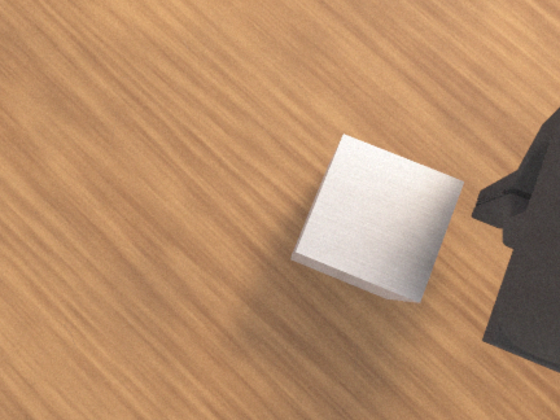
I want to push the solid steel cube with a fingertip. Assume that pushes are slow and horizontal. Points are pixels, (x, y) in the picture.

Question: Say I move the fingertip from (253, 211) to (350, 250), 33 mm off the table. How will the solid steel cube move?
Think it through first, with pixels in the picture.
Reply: In the picture, it goes mostly right.
The center of mass is at (367, 224). Projected to the push's height, it's at (372, 221).
The push's line passes below the center of mass.
Pushing right, below the center of mass, turns it counterclockwise.
Answer: It slides, and turns counterclockwise by about 20° (seen from above).
